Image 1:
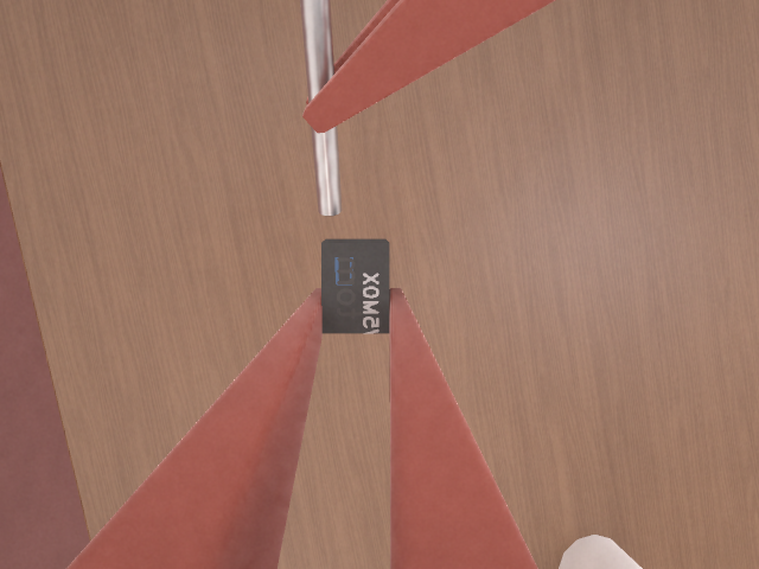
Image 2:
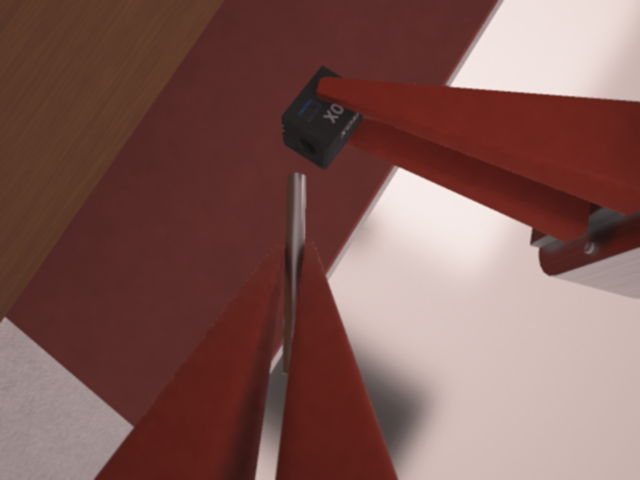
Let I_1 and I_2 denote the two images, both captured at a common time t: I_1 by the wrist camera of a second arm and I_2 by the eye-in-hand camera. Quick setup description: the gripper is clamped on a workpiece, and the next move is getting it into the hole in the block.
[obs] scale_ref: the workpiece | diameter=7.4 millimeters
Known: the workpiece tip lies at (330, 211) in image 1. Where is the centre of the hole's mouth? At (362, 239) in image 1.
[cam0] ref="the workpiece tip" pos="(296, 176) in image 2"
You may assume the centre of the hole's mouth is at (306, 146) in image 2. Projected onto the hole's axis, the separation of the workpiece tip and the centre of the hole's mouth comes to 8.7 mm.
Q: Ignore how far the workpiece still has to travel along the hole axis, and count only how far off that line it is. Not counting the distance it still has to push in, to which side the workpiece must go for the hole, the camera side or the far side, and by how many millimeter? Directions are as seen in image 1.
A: To the far side, 0.6 mm.

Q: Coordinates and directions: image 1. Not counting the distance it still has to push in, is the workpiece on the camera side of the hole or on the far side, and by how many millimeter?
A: On the camera side, 0.6 mm.

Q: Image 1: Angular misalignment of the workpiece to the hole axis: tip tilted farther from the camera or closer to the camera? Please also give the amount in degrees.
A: 33.7° farther

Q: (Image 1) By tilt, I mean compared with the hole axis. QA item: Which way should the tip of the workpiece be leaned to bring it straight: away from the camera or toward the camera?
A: The tip should be leaned 33.7° toward the camera.

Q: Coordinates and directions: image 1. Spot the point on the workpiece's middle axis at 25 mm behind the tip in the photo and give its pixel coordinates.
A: (324, 132)

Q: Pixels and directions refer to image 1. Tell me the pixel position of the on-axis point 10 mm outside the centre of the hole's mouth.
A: (362, 207)

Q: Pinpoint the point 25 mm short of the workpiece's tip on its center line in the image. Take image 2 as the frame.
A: (295, 235)

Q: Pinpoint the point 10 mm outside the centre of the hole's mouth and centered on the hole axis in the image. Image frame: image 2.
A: (291, 166)

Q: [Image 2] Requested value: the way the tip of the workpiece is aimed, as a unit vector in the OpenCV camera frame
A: [0.00, -0.96, 0.27]

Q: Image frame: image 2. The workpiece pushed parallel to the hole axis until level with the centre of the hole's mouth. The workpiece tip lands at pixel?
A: (308, 159)

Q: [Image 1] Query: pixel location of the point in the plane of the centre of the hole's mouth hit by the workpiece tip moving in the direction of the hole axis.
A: (330, 239)
